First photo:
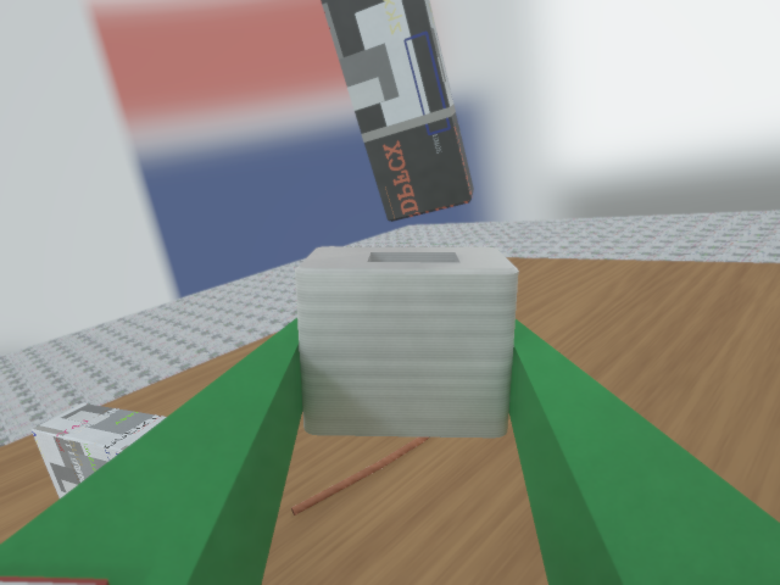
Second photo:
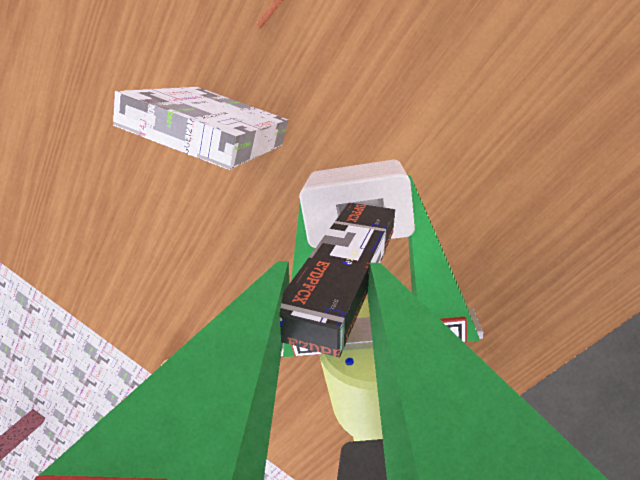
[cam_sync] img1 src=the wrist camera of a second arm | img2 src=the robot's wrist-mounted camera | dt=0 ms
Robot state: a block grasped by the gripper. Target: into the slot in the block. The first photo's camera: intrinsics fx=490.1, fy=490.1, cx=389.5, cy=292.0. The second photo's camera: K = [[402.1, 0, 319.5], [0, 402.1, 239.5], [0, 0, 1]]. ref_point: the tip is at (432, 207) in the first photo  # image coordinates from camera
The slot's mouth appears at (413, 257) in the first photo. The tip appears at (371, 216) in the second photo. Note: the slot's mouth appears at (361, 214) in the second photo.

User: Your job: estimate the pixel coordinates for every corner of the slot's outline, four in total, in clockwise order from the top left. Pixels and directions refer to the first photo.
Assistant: (370, 252), (455, 252), (460, 262), (367, 262)
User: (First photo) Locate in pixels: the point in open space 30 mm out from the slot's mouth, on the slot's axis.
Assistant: (414, 119)
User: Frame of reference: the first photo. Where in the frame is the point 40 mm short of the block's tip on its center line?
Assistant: (380, 16)
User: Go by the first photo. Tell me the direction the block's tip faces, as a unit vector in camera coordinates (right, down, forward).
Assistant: [0.29, 0.89, 0.35]
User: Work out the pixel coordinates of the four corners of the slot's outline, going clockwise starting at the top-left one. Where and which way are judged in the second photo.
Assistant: (335, 204), (383, 197), (386, 224), (339, 230)
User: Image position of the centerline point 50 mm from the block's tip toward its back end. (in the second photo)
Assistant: (331, 286)
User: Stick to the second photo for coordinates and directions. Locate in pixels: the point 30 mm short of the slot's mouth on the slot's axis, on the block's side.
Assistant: (361, 238)
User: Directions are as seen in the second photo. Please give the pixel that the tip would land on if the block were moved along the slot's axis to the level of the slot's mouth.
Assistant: (370, 209)
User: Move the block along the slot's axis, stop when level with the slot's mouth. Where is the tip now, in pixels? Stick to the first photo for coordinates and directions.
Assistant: (431, 255)
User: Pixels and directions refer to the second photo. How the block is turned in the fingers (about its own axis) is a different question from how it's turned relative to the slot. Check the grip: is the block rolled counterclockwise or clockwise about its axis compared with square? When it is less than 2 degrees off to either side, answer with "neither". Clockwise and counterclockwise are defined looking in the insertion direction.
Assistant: neither
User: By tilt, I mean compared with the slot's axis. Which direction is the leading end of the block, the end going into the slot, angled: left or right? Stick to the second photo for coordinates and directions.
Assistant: right
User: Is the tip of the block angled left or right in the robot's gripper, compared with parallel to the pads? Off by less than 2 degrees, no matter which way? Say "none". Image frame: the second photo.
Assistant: Right
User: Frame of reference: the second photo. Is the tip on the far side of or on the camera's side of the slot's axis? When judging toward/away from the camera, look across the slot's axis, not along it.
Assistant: Camera's side
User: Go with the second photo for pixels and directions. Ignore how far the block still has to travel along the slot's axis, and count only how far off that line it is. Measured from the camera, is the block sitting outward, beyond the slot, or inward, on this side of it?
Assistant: Inward
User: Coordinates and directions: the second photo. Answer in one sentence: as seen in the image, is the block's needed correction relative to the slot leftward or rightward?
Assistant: Its needed correction is leftward.
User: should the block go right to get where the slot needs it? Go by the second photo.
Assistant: no
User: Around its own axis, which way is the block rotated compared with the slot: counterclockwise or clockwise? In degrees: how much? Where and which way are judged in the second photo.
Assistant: Clockwise, 11 degrees
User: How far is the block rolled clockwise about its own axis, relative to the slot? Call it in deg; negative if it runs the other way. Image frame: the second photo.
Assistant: 11
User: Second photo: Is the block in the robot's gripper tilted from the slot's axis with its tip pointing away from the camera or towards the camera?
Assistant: Towards
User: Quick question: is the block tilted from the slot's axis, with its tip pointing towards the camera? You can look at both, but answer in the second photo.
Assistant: Yes
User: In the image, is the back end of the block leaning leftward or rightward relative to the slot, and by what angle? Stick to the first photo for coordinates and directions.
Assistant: Leftward, 16°
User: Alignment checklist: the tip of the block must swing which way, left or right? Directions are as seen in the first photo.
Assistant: left
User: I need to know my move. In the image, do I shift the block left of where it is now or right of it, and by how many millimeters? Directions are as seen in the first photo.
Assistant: Left of it, 4 mm
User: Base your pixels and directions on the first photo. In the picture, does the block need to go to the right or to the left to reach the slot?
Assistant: It needs to go to the left.
